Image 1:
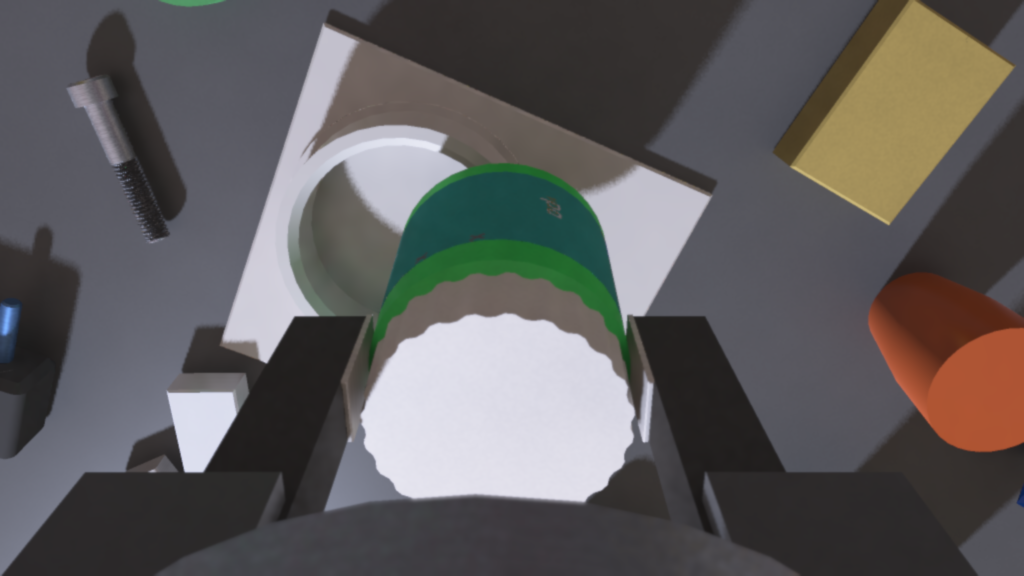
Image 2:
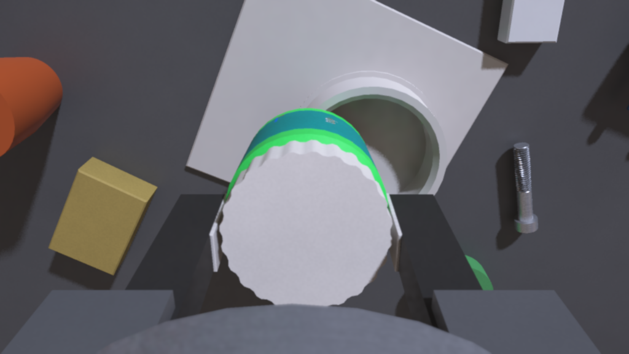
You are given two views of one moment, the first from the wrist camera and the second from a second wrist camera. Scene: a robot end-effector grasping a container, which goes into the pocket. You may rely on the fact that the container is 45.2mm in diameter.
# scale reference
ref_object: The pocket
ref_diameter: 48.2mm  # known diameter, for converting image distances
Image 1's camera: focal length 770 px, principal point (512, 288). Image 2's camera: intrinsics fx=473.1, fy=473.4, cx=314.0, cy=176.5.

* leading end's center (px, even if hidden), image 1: (503, 255)
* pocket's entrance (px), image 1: (403, 252)
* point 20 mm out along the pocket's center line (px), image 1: (390, 288)
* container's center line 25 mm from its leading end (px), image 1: (501, 316)
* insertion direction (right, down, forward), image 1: [0.00, -0.40, 0.91]
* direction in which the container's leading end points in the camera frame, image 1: [0.01, -0.51, 0.86]
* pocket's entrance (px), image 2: (369, 163)
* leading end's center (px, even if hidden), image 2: (307, 168)
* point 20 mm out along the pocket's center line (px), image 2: (375, 186)
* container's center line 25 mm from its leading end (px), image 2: (307, 191)
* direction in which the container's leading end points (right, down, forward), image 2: [-0.01, -0.30, 0.95]
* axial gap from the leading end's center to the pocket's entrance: 4 mm
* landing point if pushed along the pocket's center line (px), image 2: (307, 165)
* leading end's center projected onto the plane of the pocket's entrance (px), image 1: (503, 250)

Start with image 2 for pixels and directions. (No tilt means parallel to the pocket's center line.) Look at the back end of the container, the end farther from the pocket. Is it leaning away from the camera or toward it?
Toward it

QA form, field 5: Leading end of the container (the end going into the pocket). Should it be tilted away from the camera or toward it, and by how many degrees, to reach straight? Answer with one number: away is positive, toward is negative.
-6°

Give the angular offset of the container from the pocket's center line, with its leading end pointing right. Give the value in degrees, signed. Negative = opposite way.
-1

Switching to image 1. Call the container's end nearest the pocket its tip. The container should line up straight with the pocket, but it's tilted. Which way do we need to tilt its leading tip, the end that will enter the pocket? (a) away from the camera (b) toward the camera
a

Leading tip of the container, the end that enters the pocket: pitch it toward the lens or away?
Away
